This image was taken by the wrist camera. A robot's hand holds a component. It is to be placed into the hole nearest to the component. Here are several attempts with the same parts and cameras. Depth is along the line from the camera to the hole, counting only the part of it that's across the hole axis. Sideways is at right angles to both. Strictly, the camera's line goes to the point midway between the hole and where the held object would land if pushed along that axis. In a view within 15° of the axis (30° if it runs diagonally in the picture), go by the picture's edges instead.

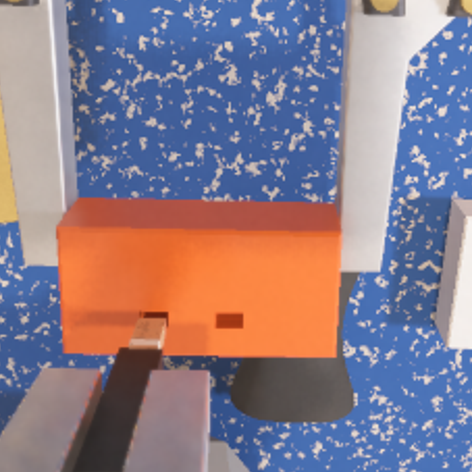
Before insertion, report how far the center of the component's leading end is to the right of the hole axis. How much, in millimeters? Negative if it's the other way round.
0.0
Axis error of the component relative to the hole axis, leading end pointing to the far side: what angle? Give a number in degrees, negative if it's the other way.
0
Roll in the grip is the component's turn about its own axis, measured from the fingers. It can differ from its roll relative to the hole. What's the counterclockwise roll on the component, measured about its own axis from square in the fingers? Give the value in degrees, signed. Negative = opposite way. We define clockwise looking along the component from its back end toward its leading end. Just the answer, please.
0
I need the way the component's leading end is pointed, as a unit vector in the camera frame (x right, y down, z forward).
[-0.02, -0.26, 0.97]

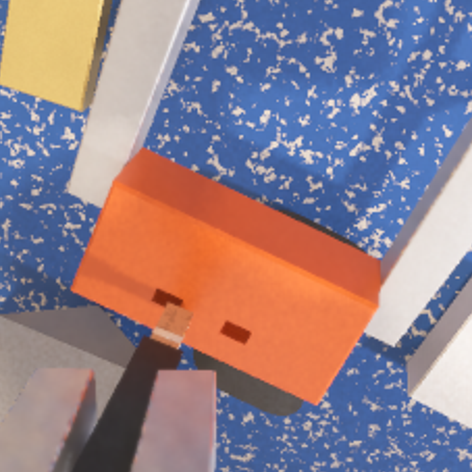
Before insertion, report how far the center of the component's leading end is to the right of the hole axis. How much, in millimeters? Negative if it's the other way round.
2.9
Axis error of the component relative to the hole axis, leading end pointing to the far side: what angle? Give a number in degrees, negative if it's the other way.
0
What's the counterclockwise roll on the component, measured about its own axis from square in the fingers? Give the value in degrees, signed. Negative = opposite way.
-19
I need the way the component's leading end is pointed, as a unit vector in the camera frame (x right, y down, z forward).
[0.14, -0.36, 0.92]

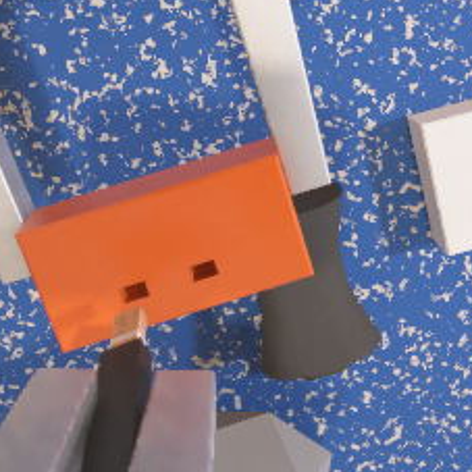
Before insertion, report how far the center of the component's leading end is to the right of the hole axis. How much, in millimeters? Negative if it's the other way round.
0.6
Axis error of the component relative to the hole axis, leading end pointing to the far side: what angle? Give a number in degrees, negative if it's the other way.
-6
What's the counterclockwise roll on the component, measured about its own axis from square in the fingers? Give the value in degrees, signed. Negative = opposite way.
22
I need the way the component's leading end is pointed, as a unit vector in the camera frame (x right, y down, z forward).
[-0.14, -0.33, 0.93]

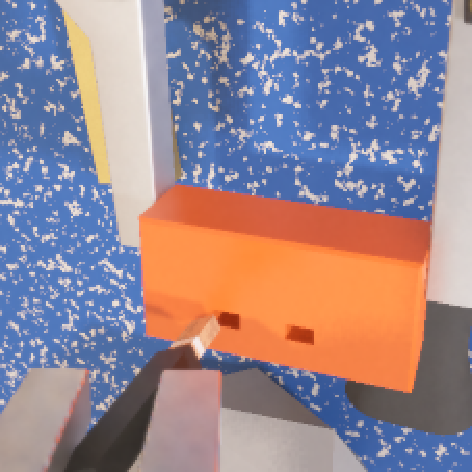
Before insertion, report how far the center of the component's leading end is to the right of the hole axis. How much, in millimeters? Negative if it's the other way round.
-2.5
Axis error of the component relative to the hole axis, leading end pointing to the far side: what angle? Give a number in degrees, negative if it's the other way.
2
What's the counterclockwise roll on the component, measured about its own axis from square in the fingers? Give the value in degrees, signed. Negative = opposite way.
27
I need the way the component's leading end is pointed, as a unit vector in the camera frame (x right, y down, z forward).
[0.30, -0.28, 0.91]

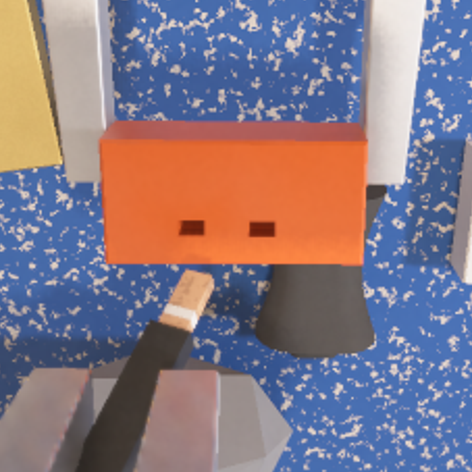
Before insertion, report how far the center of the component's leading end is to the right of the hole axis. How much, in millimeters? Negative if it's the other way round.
3.7
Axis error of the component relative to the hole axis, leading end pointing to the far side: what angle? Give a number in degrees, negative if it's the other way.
-33
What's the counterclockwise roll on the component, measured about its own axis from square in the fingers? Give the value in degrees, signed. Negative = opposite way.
5
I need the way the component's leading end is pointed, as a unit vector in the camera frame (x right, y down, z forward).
[0.32, -0.66, 0.68]

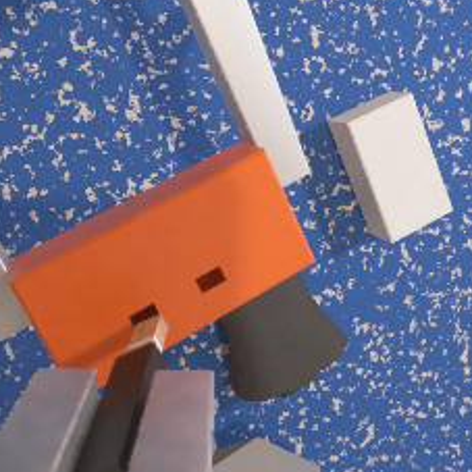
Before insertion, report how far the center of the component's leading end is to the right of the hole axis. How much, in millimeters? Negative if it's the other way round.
0.7
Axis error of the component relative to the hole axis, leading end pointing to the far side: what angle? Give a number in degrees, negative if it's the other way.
-2
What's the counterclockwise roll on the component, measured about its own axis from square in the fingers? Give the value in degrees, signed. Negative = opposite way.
27
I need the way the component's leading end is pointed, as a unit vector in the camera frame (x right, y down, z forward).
[-0.02, -0.26, 0.97]

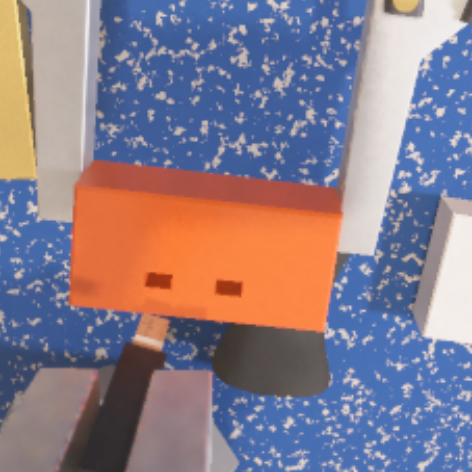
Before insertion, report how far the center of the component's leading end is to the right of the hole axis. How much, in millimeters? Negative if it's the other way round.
1.7
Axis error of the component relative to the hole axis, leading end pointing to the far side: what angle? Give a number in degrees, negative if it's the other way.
0
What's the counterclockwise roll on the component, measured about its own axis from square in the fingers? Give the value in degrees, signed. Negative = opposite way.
-17
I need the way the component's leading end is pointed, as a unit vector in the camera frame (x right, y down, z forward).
[-0.01, -0.28, 0.96]

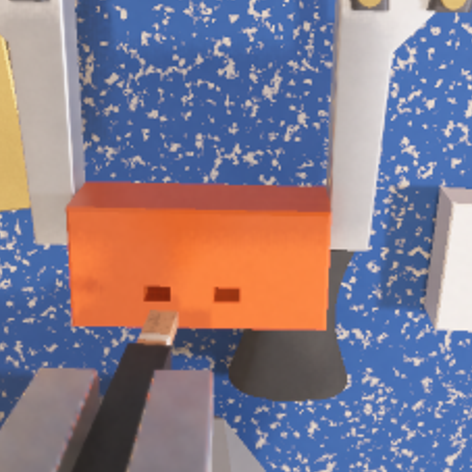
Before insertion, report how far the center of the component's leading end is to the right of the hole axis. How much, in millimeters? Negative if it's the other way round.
2.6
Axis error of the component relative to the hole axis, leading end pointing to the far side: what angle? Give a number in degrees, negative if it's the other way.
-5
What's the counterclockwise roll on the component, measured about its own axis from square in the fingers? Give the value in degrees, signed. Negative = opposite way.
0
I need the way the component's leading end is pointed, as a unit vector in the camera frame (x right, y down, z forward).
[0.05, -0.32, 0.94]
